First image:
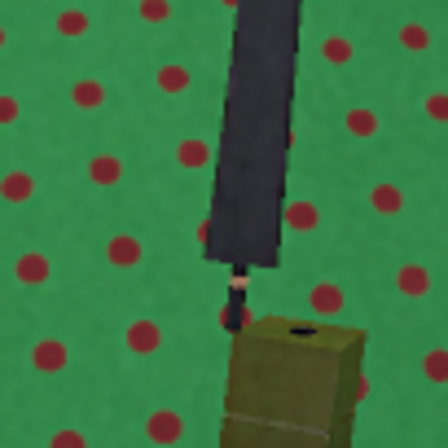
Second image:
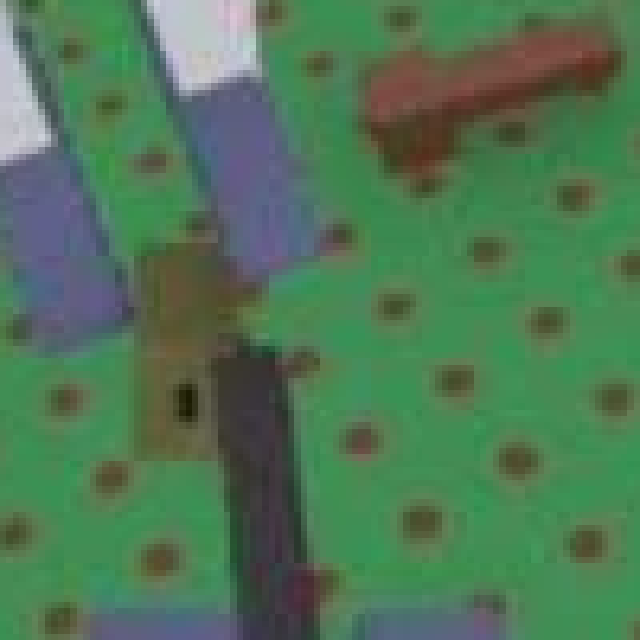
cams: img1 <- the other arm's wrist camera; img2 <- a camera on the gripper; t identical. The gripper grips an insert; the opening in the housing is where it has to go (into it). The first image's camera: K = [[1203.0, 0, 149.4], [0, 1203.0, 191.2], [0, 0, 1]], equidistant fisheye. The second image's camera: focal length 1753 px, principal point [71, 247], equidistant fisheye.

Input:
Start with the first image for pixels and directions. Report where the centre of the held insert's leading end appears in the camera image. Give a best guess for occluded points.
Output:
[233, 328]
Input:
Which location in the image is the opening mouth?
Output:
[302, 331]
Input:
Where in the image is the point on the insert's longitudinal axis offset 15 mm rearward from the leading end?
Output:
[254, 148]
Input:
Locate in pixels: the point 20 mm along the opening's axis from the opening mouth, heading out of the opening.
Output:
[330, 98]
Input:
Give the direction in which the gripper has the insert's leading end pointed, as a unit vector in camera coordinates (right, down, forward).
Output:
[-0.11, 0.99, 0.07]
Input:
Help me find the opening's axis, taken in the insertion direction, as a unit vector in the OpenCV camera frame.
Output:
[-0.11, 0.99, 0.07]
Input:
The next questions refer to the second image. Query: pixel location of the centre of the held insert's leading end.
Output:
[246, 353]
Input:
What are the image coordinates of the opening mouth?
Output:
[187, 403]
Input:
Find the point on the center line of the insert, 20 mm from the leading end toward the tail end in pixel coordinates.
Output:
[260, 466]
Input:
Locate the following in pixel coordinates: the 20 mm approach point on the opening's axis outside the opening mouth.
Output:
[192, 520]
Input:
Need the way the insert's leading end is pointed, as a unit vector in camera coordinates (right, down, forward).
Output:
[0.04, -0.36, 0.93]
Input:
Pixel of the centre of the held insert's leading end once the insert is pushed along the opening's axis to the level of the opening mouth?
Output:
[246, 352]
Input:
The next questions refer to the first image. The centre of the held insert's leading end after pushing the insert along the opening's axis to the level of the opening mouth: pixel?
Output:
[232, 330]
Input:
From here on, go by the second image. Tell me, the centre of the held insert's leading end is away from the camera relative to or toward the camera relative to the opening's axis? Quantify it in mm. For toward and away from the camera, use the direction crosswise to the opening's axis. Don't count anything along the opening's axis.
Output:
4.3 mm toward
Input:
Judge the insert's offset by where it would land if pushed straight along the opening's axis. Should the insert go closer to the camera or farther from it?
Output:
Farther
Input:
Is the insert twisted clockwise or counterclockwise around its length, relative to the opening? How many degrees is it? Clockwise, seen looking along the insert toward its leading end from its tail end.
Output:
Unclear from this view: probably between 15.0° clockwise and 26.0° counterclockwise. A closer look or another angle would help.
